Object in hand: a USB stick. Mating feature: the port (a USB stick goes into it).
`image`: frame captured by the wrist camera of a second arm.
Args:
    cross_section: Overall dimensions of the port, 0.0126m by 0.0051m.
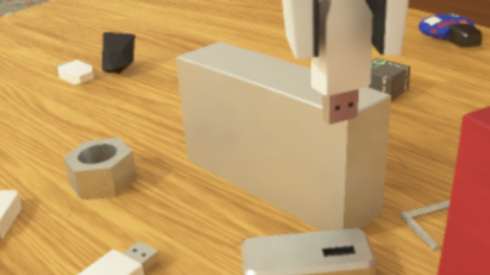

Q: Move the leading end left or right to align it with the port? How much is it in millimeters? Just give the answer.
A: right, 1.3 mm

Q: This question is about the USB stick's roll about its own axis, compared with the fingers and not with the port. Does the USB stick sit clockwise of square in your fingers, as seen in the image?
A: No

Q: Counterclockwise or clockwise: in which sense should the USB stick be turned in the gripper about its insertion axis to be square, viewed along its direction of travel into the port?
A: Clockwise

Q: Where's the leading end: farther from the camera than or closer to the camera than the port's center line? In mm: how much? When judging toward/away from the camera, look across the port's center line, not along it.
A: farther, 3.9 mm

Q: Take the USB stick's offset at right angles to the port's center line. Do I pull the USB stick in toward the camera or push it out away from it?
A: Pull it in toward the camera, 3.9 mm.

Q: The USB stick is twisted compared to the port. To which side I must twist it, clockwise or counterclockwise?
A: Clockwise

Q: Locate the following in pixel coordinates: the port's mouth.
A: (338, 251)

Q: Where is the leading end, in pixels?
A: (340, 119)

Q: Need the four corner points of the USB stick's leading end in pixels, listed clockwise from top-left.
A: (321, 120), (350, 112), (358, 117), (328, 125)

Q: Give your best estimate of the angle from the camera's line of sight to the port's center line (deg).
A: 51.6°

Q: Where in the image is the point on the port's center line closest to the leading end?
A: (343, 124)

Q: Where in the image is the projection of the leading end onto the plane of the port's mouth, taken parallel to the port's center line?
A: (335, 245)

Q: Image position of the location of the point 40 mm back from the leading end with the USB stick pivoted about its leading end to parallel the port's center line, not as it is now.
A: (342, 6)
